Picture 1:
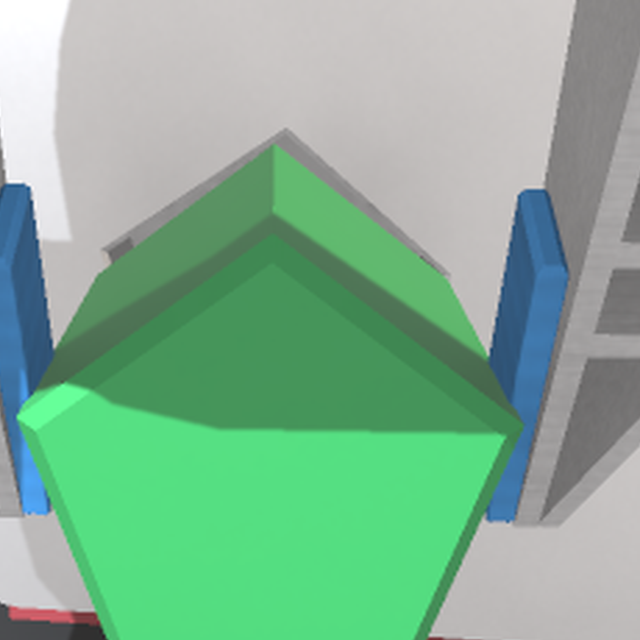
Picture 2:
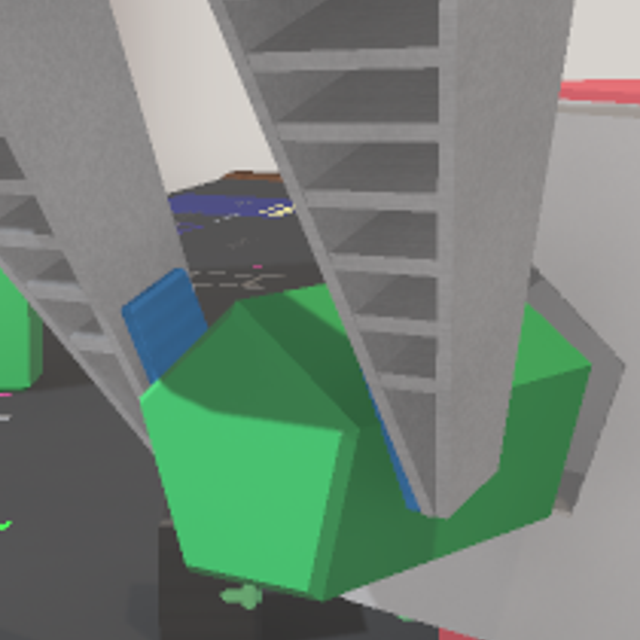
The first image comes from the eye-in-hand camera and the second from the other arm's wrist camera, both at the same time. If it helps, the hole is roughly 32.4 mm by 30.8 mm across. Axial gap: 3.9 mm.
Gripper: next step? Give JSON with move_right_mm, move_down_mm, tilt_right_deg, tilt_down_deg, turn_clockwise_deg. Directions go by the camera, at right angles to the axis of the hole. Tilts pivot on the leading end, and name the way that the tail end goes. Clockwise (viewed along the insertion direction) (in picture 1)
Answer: {"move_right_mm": 0.0, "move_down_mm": -0.1, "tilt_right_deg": 0, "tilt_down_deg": -2, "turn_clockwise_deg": 3}
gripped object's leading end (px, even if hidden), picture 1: [271, 329]
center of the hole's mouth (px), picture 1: [271, 319]
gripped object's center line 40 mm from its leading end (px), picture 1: [268, 489]
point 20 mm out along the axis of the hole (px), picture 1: [270, 373]
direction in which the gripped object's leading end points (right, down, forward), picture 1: [0.03, -0.44, 0.90]
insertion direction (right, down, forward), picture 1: [0.03, -0.41, 0.91]
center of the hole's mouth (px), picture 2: [507, 389]
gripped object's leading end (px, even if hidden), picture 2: [487, 394]
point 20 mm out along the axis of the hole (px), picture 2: [402, 412]
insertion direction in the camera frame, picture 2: [0.66, -0.19, 0.73]
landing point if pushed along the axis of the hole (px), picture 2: [507, 389]
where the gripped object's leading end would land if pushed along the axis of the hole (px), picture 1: [271, 320]
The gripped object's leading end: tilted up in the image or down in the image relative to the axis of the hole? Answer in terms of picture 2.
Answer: up
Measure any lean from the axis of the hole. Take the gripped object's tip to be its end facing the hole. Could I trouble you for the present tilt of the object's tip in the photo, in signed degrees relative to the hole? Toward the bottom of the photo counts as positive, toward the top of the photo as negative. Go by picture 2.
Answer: -2°
